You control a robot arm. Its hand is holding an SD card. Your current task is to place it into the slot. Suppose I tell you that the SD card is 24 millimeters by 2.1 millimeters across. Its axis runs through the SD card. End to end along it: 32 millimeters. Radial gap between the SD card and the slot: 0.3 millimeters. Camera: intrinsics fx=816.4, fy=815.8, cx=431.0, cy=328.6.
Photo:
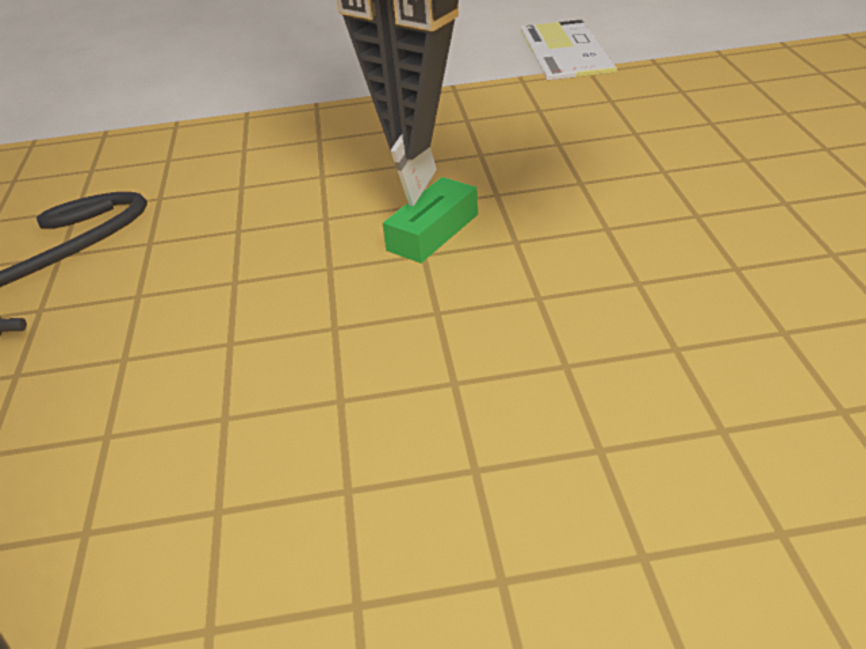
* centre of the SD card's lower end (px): [423, 187]

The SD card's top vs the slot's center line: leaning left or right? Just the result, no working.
left

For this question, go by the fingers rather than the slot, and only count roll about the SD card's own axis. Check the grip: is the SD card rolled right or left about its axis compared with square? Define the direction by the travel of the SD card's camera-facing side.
right

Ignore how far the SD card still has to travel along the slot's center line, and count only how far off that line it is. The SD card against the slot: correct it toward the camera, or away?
toward the camera

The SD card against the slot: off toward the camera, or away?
away
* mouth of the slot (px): [426, 207]
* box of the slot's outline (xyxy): [407, 194, 445, 222]
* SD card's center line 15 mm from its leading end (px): [415, 162]

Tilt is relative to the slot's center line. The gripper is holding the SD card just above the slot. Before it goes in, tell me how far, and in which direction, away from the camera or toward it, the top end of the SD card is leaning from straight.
11 degrees, toward the camera

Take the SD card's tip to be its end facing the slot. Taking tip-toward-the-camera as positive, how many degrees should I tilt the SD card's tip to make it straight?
11 degrees
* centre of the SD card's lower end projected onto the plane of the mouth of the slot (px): [424, 196]
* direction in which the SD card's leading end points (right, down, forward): [0.22, 0.60, 0.77]
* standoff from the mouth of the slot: 4.9 mm
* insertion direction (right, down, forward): [0.07, 0.76, 0.64]
